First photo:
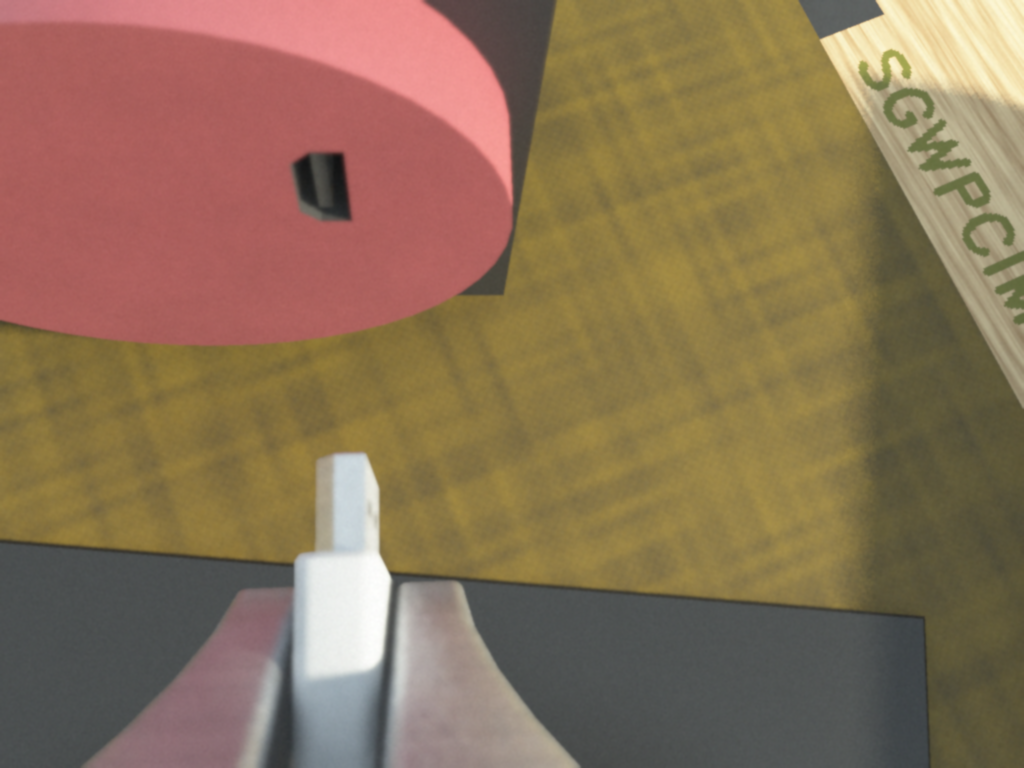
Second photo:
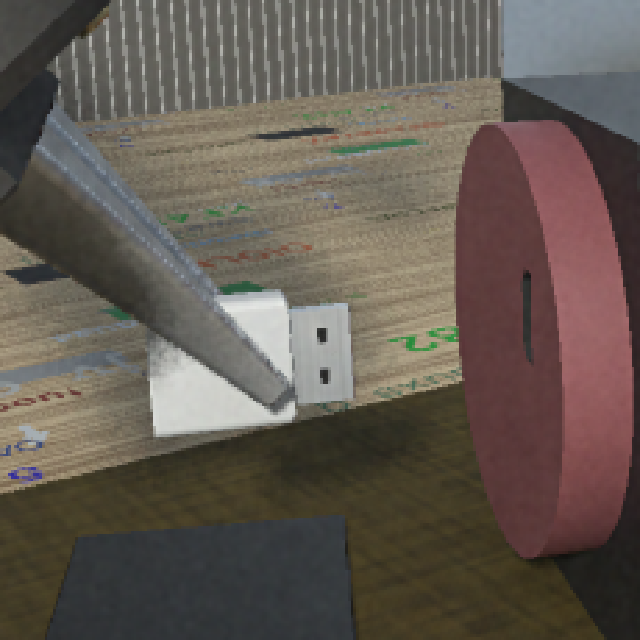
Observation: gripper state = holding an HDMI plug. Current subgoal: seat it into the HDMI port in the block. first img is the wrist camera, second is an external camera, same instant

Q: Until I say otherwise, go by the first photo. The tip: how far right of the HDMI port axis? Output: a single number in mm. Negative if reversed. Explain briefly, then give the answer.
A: Tip at (347, 470), HDMI port at (321, 188)
Gap along the axis ≈ 27.9 mm
Pushed straight in, it lands at (349, 197)
Its miss has a component of 27.6 px right
Scale that way ≈ 10.23 px/mm
Offset = 27.6 / 10.23 = 2.7 mm
So: 2.7
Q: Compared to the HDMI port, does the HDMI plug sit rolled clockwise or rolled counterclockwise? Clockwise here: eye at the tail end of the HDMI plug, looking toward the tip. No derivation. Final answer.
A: Counterclockwise
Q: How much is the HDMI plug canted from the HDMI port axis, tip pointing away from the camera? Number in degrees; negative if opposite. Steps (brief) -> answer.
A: Tip at (347, 470)
20 mm back along its center line: (347, 693)
If it were straight, that would be at (346, 693)
The difference has a component of 0.1 px away from the camera
At about 0.72 px/mm, that's 0.1 / 0.72 = 0.1 mm
Its tail end leans asin(0.1 / 20) = 0° that way
So: 0
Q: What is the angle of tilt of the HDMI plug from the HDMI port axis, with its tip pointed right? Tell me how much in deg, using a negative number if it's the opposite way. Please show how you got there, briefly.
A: Tip at (347, 470)
20 mm back along its center line: (347, 693)
If it were straight, that would be at (346, 693)
The difference has a component of 0.4 px right
At about 11.56 px/mm, that's 0.4 / 11.56 = 0.0 mm
Its tail end leans asin(0.0 / 20) = 0° that way
So: 0
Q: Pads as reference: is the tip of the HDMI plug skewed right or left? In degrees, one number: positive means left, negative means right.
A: 0
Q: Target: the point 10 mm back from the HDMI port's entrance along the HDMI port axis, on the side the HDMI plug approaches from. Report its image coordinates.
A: (320, 283)
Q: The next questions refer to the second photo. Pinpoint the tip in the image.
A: (350, 349)
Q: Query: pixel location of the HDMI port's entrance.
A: (527, 315)
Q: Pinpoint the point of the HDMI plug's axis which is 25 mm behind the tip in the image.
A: (177, 367)
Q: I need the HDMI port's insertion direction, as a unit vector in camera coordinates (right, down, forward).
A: [0.96, -0.08, 0.27]
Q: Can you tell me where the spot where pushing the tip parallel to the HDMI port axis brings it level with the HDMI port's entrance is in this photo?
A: (531, 331)
